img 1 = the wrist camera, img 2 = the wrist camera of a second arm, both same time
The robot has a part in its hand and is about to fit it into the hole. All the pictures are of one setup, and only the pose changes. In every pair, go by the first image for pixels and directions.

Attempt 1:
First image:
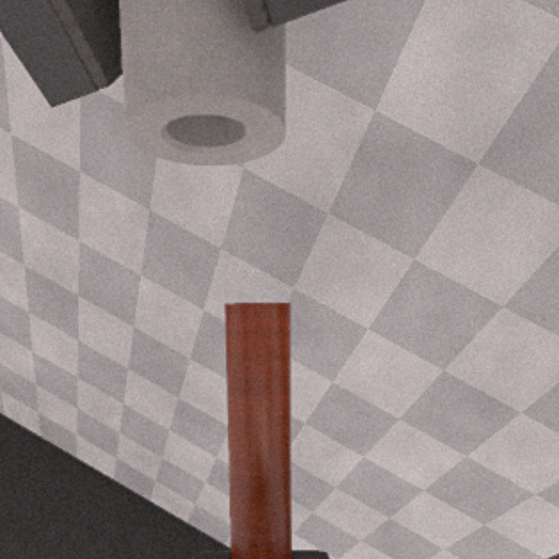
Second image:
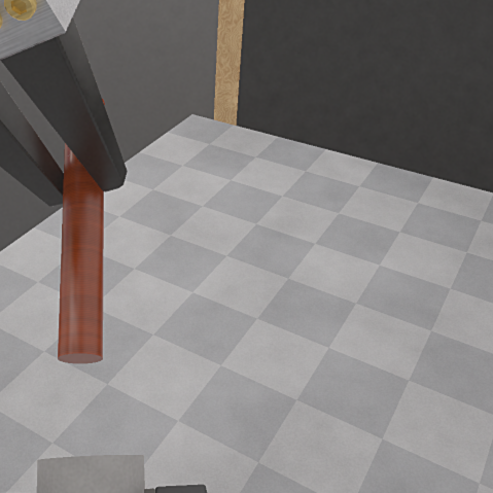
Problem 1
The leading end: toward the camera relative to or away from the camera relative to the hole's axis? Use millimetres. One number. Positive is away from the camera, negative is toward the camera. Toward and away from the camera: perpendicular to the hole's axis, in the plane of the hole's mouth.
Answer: 6
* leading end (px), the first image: (257, 303)
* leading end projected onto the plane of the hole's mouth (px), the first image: (255, 153)

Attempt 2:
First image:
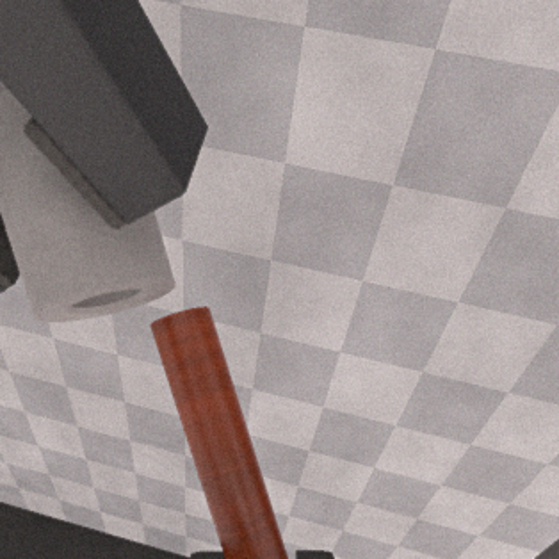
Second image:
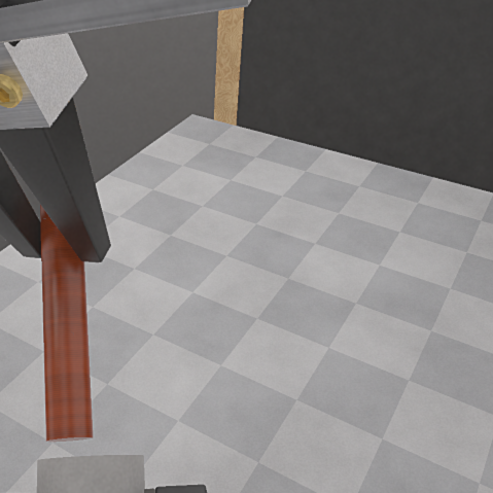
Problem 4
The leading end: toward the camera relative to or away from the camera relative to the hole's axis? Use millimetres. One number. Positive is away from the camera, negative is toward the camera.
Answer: 4
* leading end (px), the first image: (180, 316)
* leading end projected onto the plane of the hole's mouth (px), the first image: (172, 290)

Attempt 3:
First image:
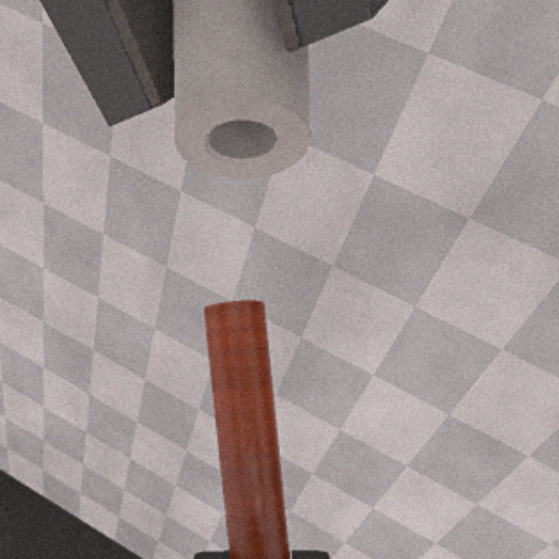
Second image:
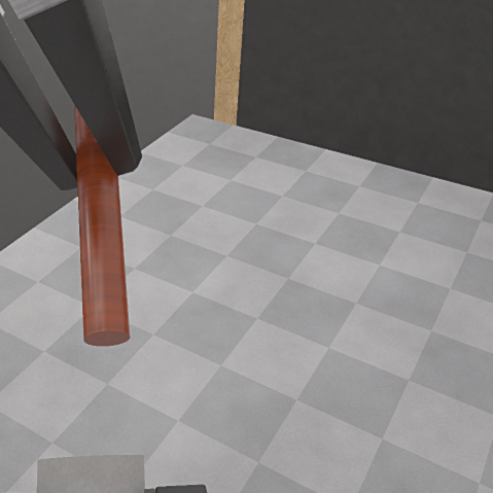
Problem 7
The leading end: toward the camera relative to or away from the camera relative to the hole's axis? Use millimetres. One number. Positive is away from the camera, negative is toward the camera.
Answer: 4
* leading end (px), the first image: (234, 306)
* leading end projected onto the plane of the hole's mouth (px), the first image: (232, 159)

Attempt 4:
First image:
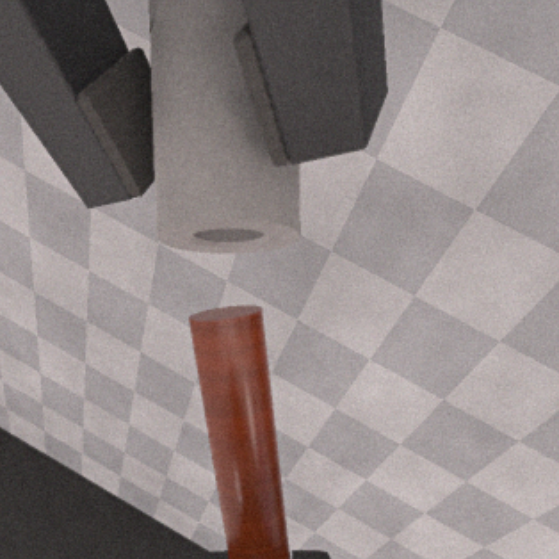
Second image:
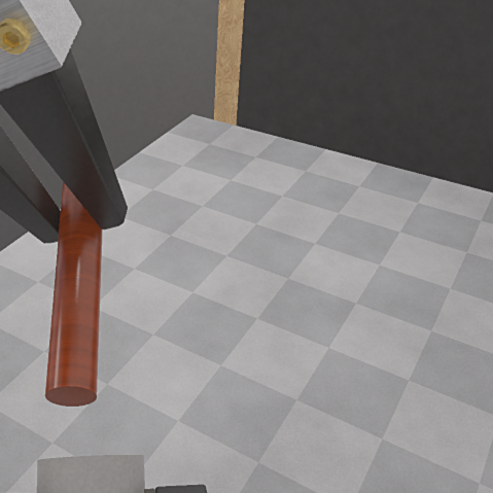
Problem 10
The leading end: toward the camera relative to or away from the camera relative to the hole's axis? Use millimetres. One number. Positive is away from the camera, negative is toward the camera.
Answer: -7
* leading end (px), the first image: (225, 312)
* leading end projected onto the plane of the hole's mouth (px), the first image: (223, 226)
